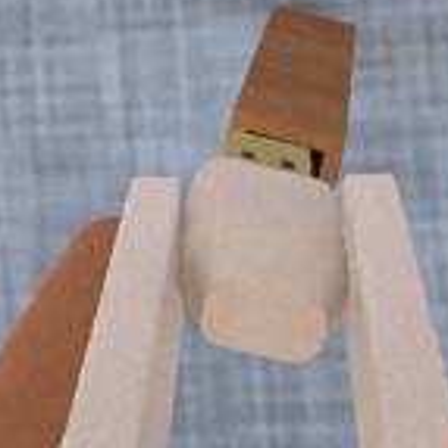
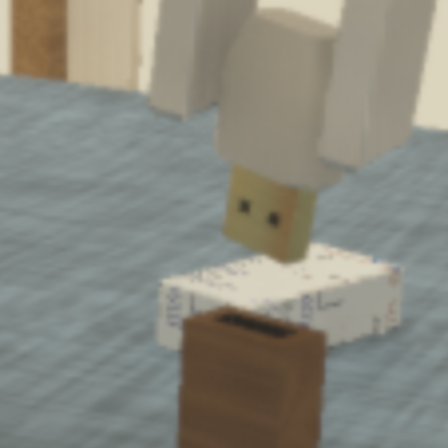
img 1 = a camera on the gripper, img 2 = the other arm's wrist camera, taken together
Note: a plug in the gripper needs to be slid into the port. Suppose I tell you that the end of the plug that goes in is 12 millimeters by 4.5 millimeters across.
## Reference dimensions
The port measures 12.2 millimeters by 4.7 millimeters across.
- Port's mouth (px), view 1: (282, 156)
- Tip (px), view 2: (264, 248)
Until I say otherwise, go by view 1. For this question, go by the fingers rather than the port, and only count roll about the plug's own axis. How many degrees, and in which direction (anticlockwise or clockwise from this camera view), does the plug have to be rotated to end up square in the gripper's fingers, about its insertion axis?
15°, anticlockwise
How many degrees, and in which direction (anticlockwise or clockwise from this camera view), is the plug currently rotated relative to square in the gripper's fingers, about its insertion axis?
15°, clockwise
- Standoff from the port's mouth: 0.0096 m
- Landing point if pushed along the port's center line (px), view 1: (272, 122)
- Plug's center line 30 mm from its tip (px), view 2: (297, 36)
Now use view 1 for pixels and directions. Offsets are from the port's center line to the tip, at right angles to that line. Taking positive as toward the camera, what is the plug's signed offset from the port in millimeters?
+4.3 mm
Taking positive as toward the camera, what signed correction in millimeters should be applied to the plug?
-4.3 mm
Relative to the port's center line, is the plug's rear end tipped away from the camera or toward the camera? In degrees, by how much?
Away, 2°
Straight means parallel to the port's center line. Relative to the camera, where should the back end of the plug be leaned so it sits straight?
Toward the camera
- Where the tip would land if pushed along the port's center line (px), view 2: (260, 315)
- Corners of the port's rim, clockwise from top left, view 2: (209, 318), (230, 312), (300, 331), (279, 338)
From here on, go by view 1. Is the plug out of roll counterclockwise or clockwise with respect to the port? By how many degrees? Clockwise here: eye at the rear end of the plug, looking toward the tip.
Clockwise, 2°
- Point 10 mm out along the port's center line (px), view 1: (274, 190)
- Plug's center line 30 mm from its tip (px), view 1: (263, 309)
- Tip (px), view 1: (263, 152)
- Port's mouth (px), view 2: (254, 325)
